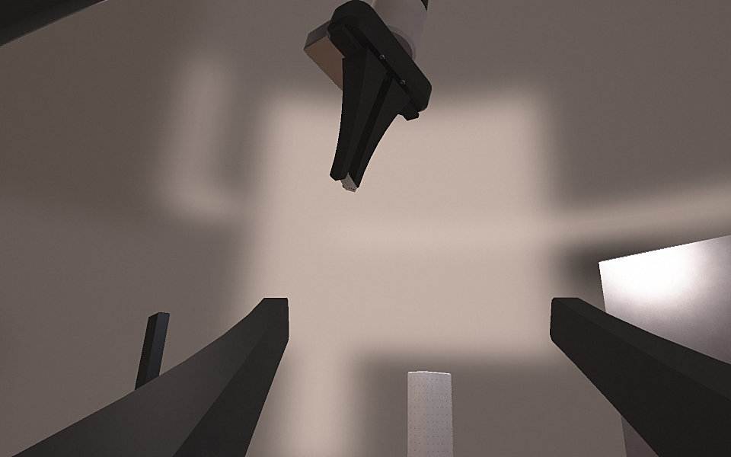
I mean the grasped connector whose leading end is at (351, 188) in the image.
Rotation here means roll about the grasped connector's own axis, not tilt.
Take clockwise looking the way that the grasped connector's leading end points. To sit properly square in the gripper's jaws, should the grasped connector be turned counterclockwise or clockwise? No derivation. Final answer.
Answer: Counterclockwise
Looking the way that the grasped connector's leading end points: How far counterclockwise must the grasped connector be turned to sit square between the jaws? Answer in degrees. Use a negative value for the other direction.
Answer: +21
